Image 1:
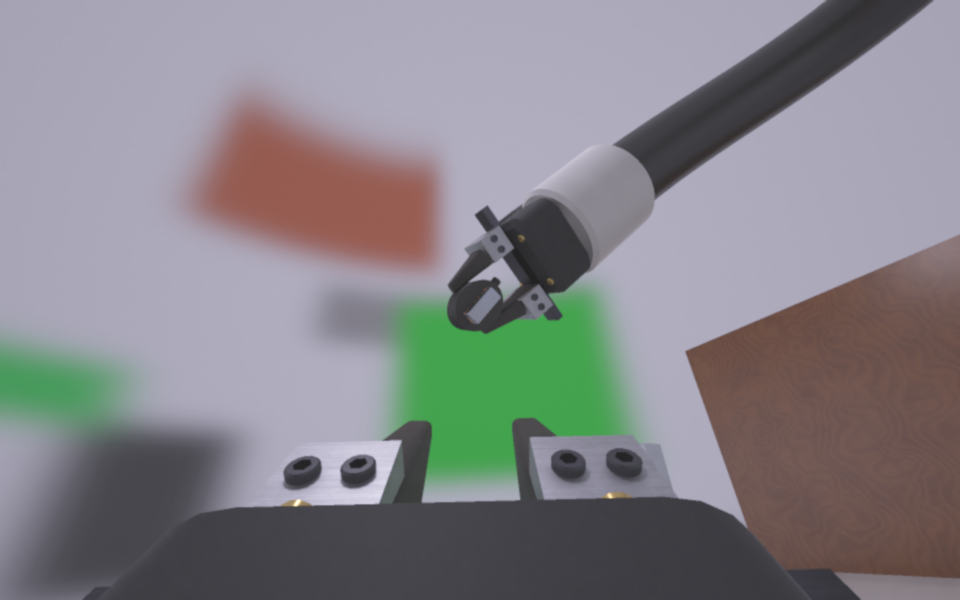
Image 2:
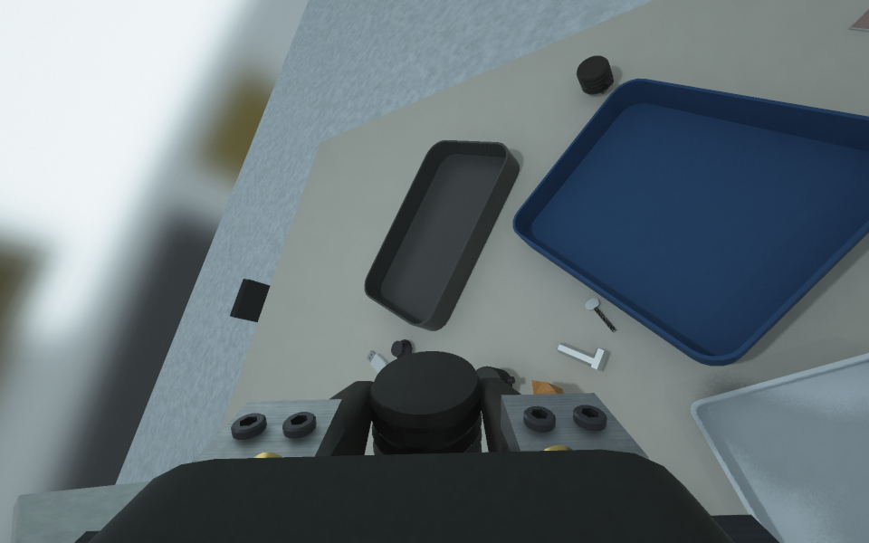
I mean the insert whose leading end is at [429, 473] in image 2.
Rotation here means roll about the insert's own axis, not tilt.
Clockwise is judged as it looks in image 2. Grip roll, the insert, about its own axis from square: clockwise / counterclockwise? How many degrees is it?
9 degrees clockwise
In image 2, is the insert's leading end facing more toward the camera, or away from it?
away
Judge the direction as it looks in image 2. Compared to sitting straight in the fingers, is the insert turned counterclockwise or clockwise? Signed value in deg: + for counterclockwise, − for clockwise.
-9
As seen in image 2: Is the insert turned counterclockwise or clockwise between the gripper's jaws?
clockwise
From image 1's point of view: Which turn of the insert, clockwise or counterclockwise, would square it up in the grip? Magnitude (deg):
9 degrees clockwise
